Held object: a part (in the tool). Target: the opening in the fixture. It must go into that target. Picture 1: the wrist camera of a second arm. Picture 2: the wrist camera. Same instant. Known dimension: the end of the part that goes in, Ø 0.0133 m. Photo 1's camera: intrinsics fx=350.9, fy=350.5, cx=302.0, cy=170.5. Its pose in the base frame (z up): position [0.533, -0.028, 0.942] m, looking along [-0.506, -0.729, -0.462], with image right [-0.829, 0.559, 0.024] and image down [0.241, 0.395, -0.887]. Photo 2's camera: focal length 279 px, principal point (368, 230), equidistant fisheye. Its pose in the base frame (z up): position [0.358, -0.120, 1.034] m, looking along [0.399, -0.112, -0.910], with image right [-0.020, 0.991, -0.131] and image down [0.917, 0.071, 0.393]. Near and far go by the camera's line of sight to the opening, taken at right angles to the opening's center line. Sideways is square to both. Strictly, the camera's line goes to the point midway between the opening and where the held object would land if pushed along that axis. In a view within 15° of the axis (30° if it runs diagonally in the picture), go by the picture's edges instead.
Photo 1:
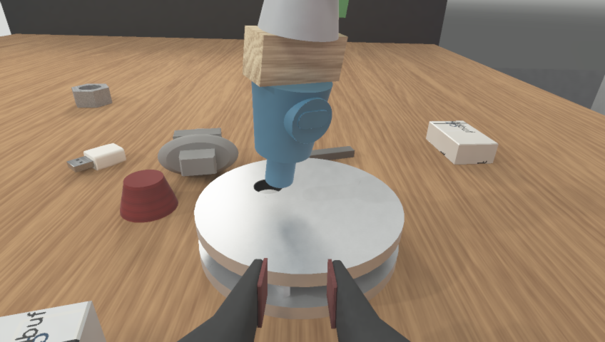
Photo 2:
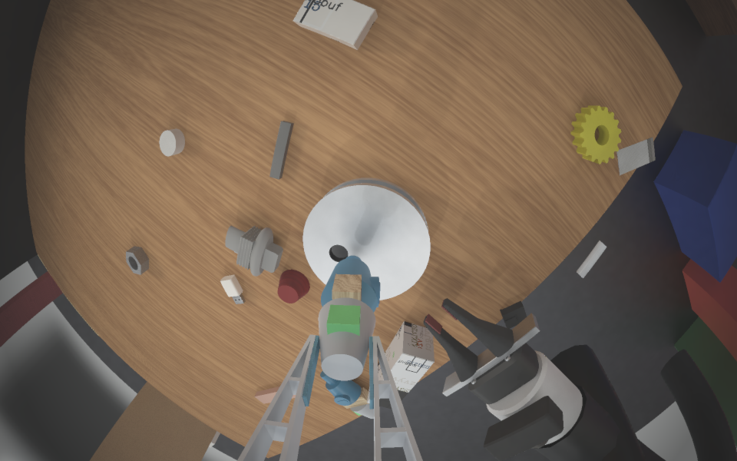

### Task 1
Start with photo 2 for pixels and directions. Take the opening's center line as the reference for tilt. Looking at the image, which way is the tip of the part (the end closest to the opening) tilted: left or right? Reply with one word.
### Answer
left
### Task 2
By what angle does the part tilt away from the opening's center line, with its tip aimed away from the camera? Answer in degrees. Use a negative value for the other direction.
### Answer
+6
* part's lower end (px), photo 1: (279, 180)
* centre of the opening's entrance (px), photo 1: (268, 186)
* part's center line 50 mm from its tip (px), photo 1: (292, 74)
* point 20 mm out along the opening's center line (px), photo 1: (267, 150)
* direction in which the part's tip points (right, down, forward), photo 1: [-0.14, 0.84, 0.52]
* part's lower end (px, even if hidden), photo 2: (353, 263)
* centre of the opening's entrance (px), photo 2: (338, 253)
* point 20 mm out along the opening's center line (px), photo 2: (332, 267)
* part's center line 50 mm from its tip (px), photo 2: (348, 303)
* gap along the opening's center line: 10.0 mm
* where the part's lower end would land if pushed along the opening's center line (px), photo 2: (355, 256)
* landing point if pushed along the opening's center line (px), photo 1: (279, 198)
